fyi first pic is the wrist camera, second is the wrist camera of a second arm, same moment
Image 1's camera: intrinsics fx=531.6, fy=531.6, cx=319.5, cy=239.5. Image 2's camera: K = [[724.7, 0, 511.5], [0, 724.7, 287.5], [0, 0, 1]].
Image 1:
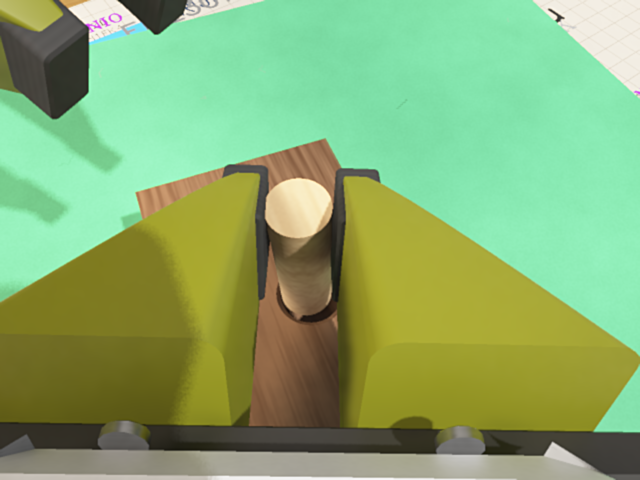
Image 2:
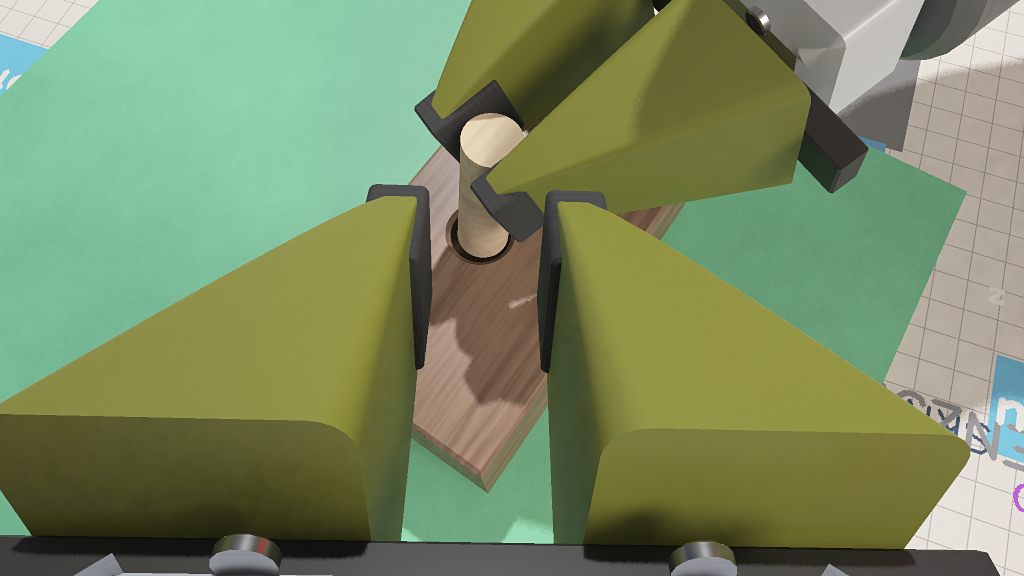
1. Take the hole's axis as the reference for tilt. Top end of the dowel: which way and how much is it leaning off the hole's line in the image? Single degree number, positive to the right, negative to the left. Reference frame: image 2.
6°
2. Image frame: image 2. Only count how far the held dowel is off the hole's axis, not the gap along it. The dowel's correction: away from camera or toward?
Away from the camera.
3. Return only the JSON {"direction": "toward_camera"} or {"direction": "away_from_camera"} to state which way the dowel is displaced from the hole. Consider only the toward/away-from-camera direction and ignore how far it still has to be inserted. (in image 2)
{"direction": "toward_camera"}
